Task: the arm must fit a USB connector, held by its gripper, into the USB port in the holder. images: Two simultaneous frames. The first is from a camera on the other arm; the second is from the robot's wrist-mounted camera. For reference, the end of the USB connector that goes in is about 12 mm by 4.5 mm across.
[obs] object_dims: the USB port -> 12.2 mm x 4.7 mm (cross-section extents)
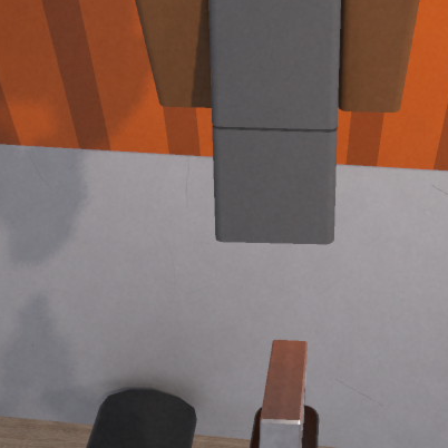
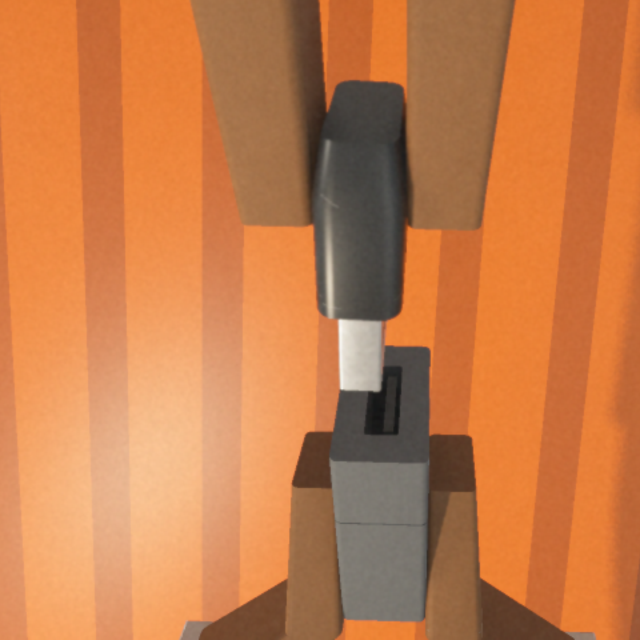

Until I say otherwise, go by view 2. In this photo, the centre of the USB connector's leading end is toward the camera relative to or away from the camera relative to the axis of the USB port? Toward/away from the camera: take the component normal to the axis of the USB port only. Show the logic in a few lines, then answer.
View 2: leading end at (365, 351), USB port at (384, 398)
View 1: leading end at (286, 376), USB port at (283, 195)
Let g be the gap along the axis, d the offset away from view 2's camera, and s the offset to the right in view 2
s ≈ -2.2 mm
In view 2 it looks 5.3 mm out along the axis: 0.65 g + 0.76 d + 0.01 s = 5.3
In view 1 it looks 20.6 mm out along the axis: 0.87 g - 0.48 d - 0.1 s = 20.6
Solving: g = 18.5 mm, d = -8.9 mm
=> Toward

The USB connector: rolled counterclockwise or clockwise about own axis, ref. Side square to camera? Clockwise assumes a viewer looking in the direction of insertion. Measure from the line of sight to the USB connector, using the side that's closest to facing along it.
Clockwise

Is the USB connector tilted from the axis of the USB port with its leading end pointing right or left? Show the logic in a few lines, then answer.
Leading end at (365, 351)
30 mm back along its center line: (365, 121)
If it were straight, that would be at (355, 121)
The difference has a component of 10.1 px right
At about 10.58 px/mm, that's 10.1 / 10.58 = 1.0 mm
Its rear end leans asin(1.0 / 30) = 2° that way, so its leading end points left
=> Left

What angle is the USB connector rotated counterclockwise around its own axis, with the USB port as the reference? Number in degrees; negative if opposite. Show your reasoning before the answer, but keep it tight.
Across its leading end, its midline runs from (345, 350) to (384, 351)
Matched to the USB port, that would run from (345, 350) to (384, 351)
So it's rolled about 0°
=> 0

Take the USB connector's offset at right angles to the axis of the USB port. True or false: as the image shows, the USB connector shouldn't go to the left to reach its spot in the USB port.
True
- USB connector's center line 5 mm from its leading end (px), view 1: (284, 411)
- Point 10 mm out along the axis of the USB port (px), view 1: (283, 265)
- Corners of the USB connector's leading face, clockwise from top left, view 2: (351, 314), (387, 315), (380, 392), (339, 391)
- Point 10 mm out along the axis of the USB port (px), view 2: (382, 347)
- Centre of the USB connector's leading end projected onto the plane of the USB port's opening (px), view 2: (369, 454)
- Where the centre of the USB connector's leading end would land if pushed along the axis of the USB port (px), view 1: (286, 237)
